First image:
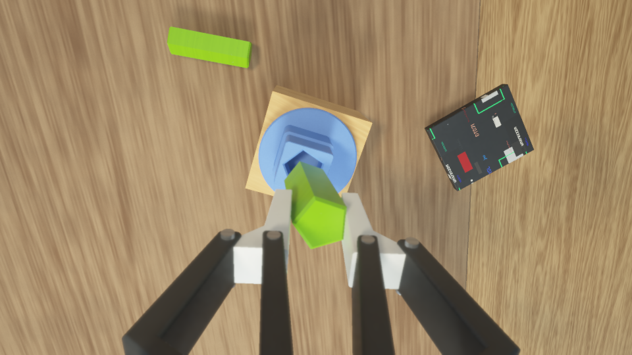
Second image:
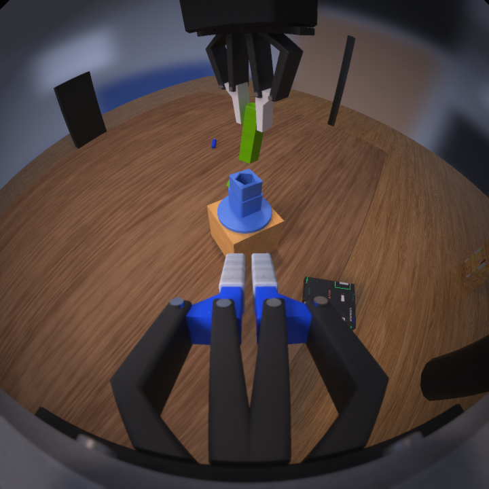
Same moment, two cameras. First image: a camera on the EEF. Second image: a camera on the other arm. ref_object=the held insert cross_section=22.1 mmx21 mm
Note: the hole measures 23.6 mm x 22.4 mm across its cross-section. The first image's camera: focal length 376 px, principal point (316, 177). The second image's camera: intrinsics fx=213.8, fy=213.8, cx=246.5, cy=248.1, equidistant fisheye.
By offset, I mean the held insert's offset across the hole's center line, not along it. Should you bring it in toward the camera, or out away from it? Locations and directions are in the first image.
Out away from it

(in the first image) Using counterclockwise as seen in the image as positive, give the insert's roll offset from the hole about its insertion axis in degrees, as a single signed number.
14

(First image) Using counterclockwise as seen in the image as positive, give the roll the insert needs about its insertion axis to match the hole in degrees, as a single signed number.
-14

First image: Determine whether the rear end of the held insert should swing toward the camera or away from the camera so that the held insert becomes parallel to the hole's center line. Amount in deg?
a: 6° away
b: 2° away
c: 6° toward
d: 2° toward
b

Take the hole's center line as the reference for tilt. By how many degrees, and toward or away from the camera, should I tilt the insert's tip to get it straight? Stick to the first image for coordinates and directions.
2 degrees, toward the camera.

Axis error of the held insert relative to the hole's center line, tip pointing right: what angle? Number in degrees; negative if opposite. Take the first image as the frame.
-4
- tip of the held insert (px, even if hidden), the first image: (305, 180)
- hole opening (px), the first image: (303, 170)
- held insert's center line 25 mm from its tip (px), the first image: (310, 193)
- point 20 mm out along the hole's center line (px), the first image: (304, 180)
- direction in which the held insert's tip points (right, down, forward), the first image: [-0.13, -0.25, 0.96]
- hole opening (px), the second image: (245, 177)
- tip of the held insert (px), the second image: (247, 158)
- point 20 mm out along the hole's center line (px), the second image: (246, 164)
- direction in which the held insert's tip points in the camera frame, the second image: [-0.12, 0.54, 0.83]
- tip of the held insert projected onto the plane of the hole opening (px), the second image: (246, 177)
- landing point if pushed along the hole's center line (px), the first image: (303, 167)
